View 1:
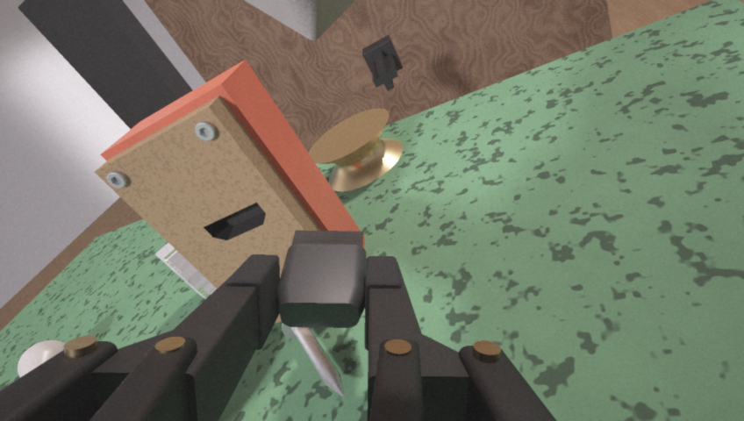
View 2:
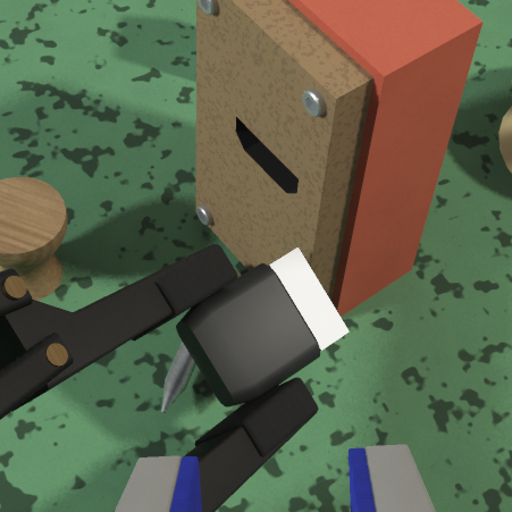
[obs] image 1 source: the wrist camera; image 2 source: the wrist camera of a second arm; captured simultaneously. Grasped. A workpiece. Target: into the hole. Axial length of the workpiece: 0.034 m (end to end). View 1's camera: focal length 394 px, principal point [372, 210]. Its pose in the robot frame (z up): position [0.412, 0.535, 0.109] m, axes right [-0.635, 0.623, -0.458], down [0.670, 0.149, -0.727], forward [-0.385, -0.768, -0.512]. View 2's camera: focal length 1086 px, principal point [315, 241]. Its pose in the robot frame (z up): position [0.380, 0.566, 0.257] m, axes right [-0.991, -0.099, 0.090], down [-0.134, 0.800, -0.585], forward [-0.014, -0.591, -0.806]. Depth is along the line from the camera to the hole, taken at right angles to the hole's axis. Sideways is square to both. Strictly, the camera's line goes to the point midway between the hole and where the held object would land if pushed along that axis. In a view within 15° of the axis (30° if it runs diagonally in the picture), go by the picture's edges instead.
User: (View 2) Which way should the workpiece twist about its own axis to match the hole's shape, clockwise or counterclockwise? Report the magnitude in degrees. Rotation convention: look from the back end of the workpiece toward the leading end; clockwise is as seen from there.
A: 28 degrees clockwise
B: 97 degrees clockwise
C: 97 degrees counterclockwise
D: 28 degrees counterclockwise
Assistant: D

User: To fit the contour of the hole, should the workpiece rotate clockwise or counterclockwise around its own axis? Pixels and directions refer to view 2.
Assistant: counterclockwise

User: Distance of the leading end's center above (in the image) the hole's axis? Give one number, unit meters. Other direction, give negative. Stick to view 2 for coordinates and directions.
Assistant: -0.0341

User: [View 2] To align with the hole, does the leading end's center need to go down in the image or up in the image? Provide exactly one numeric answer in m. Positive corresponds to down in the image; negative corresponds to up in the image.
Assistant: -0.0341
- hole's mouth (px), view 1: [237, 223]
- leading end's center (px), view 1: [329, 239]
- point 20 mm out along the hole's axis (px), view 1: [219, 261]
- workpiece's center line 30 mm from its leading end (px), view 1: [320, 304]
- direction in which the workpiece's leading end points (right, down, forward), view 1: [0.00, -0.58, 0.82]
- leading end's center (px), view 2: [317, 291]
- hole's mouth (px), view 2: [265, 159]
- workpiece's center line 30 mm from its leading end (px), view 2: [218, 355]
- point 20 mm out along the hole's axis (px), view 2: [199, 197]
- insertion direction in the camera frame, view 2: [0.77, -0.48, 0.43]
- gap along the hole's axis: 0.0054 m
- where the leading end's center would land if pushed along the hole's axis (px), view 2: [334, 281]
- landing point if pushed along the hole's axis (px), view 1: [331, 230]

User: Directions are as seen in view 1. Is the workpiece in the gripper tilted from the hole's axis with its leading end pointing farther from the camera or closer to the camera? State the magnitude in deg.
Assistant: 0 degrees
